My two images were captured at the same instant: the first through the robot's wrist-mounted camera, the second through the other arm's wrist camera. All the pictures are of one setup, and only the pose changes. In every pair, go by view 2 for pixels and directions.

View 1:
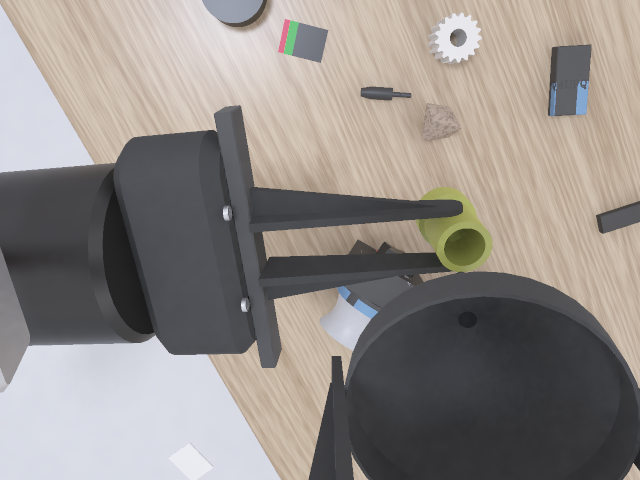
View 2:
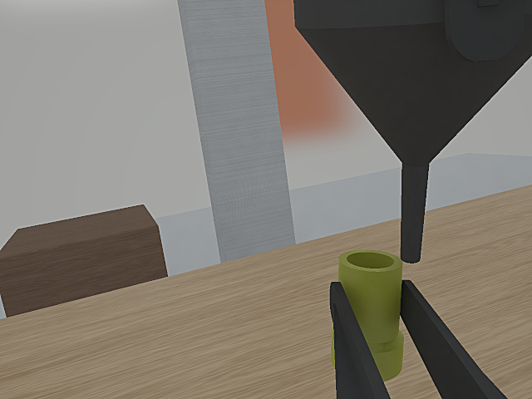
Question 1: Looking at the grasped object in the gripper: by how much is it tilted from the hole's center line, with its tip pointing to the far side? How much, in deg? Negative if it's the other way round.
12
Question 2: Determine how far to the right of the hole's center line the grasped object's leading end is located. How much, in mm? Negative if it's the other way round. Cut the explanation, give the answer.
10.6
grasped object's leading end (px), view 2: [410, 258]
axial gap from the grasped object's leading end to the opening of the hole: 0.7 mm

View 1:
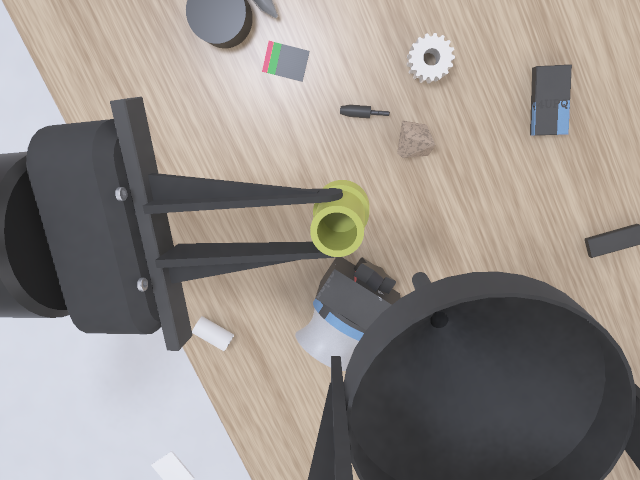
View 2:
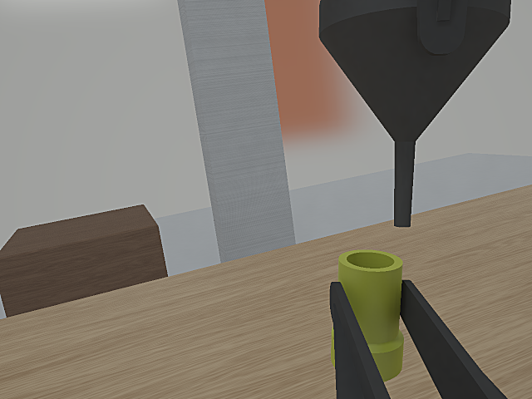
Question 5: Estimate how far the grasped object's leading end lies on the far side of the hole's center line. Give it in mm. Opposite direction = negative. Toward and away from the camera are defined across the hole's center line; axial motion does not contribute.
29.5
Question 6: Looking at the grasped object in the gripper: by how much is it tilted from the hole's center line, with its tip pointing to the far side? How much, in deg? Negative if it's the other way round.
-6
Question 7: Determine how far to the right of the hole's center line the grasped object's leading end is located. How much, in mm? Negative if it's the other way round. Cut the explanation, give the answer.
8.9
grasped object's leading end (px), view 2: [402, 226]
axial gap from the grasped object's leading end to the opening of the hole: 2.1 mm
